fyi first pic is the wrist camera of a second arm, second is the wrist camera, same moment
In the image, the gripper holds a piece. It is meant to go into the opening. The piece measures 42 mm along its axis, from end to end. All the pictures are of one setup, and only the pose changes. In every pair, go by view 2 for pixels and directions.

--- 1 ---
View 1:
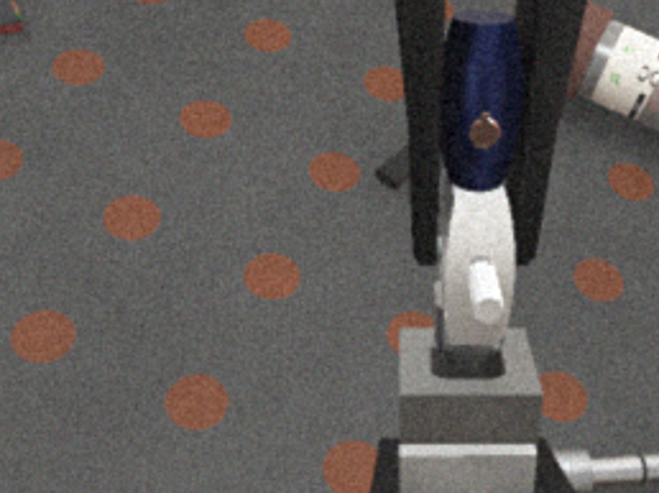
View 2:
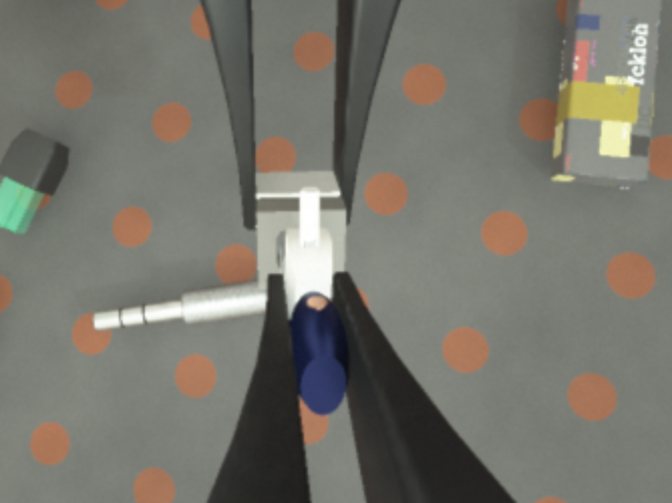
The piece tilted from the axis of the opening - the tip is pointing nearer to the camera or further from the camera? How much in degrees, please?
0°
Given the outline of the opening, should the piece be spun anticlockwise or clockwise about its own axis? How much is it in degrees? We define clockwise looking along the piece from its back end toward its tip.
0°
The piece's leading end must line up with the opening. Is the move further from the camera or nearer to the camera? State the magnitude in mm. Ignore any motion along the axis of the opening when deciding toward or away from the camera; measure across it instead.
0.0 mm
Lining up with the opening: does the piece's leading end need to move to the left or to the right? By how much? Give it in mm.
0.0 mm
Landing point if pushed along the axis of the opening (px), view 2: x=301, y=250

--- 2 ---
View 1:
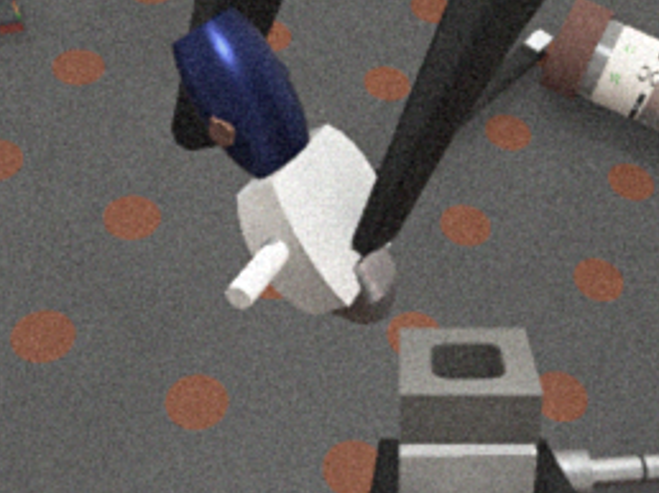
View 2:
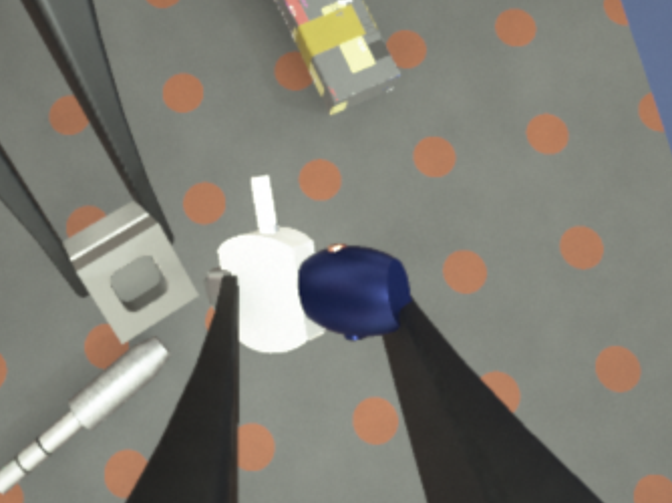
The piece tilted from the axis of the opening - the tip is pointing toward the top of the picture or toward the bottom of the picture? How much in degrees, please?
Down, 12°
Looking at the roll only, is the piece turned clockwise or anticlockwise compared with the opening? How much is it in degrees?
Clockwise, 23°
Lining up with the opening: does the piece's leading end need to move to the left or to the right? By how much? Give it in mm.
Left, 14.0 mm
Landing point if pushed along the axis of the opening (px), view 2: x=208, y=282
